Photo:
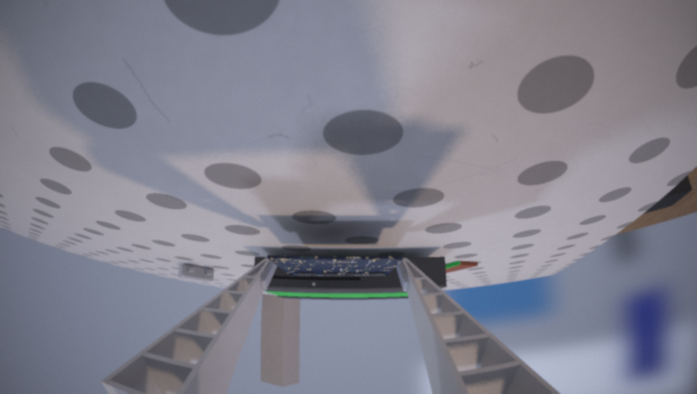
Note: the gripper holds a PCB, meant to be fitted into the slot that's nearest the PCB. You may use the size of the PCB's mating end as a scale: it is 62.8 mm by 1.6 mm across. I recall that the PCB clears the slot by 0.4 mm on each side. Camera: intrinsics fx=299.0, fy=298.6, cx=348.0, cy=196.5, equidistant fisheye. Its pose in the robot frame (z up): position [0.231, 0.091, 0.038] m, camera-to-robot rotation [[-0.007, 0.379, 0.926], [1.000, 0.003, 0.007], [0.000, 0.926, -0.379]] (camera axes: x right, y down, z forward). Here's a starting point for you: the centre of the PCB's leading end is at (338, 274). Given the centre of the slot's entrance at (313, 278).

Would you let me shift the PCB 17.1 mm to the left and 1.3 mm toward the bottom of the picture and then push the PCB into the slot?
Yes. It's already straight, so go ahead.
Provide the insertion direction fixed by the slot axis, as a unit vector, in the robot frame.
[1.00, 0.00, 0.00]
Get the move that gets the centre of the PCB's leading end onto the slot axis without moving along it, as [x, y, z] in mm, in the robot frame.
[0.0, -17.1, 1.3]
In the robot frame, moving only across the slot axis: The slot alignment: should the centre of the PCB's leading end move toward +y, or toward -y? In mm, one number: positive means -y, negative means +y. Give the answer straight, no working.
+17.1
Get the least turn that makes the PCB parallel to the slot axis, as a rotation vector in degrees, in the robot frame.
[0, 0, 0]
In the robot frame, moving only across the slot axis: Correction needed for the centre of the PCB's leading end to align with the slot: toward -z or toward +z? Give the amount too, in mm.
1.3 mm +z
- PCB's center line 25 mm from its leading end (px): (337, 269)
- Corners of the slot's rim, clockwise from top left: (269, 275), (360, 276), (360, 280), (269, 278)
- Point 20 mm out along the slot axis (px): (310, 274)
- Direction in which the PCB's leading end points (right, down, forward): [0.00, 0.38, 0.93]
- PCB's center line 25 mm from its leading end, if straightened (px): (337, 269)
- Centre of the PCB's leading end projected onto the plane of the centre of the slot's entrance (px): (338, 276)
